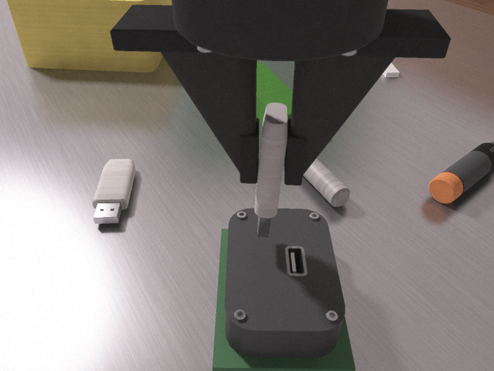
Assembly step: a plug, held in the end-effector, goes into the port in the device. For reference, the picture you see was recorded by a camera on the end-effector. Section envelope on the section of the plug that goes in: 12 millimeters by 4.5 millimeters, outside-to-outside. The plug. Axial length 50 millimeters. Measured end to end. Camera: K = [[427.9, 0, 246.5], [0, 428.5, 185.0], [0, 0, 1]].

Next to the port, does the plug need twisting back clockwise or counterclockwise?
counterclockwise
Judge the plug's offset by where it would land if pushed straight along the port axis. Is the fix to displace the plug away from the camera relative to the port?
No
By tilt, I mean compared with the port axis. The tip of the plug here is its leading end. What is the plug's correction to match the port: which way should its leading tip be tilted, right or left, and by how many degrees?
Right, 2 degrees
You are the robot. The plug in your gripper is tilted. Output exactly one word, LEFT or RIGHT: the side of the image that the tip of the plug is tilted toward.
LEFT
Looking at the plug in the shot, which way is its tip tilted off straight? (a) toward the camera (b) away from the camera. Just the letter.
a
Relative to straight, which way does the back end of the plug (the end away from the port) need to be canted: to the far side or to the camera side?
Camera side
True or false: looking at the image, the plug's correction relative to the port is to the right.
True
